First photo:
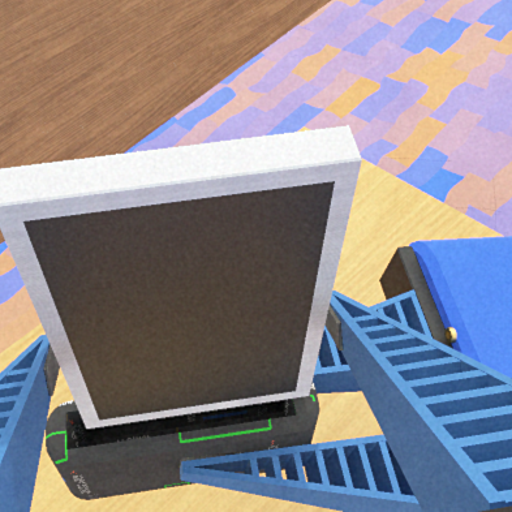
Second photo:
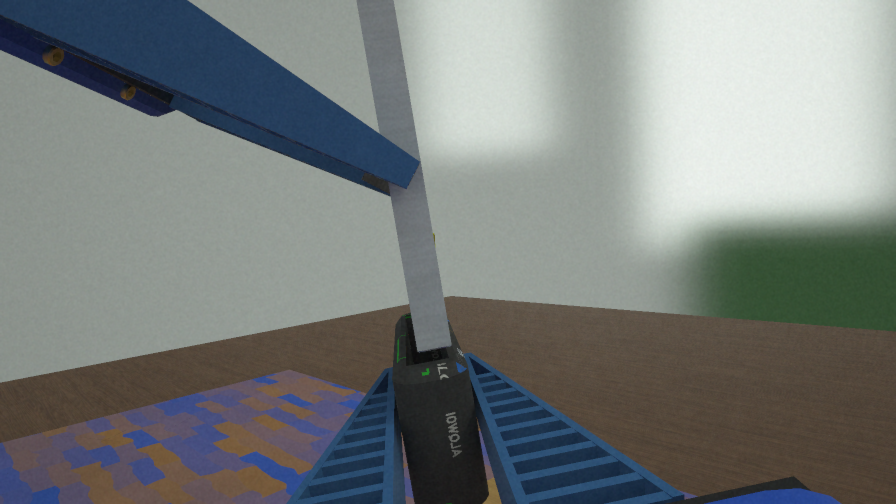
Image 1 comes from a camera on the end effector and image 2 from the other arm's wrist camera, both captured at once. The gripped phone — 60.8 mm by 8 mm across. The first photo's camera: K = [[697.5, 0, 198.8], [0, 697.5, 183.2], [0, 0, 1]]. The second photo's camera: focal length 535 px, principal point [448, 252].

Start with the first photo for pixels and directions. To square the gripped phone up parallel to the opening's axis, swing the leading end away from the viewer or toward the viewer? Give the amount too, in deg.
0°
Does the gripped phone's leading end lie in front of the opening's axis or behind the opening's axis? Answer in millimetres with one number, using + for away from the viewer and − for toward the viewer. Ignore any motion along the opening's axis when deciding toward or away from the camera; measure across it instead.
2.2
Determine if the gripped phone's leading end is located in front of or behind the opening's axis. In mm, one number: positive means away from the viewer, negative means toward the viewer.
2.2
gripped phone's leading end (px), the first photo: [197, 398]
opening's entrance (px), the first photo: [180, 413]
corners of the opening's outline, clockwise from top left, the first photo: [65, 412], [288, 379], [296, 415], [66, 449]
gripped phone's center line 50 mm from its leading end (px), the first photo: [189, 308]
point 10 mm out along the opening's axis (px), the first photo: [178, 399]
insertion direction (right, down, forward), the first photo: [0.03, 0.63, 0.77]
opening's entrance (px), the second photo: [422, 332]
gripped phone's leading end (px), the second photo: [428, 323]
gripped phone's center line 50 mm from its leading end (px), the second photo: [398, 149]
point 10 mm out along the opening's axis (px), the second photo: [417, 299]
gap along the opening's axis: 3.6 mm
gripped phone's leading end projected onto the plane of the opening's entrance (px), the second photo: [430, 335]
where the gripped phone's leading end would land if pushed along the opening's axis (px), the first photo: [197, 403]
